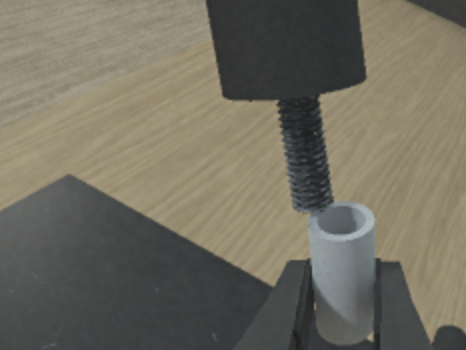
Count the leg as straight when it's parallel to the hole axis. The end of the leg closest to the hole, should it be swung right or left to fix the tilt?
It should be swung left.

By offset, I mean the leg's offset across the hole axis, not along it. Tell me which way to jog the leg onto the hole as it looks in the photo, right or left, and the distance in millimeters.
Right, 5.0 millimeters

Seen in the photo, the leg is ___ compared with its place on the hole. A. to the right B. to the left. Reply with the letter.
B

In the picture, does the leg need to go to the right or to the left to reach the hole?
It needs to go to the right.

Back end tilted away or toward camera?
away

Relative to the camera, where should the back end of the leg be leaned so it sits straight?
Toward the camera

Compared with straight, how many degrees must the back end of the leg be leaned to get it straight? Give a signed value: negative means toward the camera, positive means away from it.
-13°

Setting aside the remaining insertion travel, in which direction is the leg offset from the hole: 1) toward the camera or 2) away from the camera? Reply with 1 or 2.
2

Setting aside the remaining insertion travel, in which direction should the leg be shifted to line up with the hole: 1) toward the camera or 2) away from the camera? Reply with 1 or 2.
1

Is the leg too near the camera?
No
